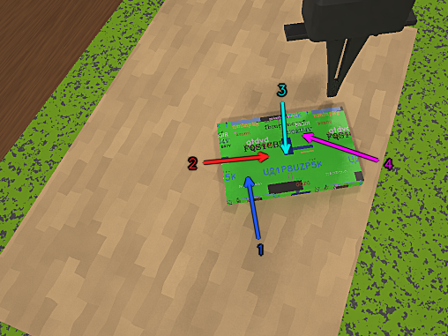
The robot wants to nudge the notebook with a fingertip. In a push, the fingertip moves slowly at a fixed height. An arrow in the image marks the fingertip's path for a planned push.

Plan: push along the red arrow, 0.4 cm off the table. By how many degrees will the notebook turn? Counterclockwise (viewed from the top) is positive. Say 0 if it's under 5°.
0
